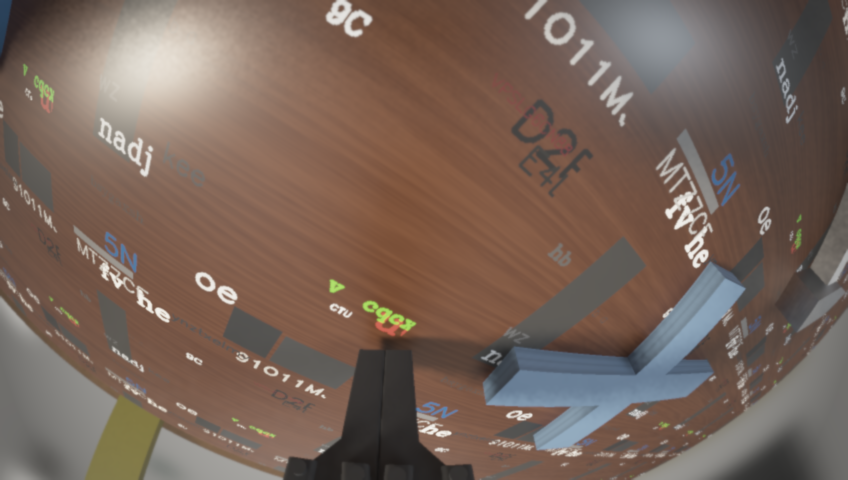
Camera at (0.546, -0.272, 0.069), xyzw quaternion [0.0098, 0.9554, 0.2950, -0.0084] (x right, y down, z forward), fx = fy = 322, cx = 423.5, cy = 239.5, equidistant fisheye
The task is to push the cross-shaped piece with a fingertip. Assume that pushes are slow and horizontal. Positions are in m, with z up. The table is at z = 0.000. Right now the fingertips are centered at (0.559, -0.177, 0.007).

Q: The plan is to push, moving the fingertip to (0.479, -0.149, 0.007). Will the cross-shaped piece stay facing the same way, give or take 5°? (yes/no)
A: yes

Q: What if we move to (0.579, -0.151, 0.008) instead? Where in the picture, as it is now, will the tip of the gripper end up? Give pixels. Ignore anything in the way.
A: (345, 400)
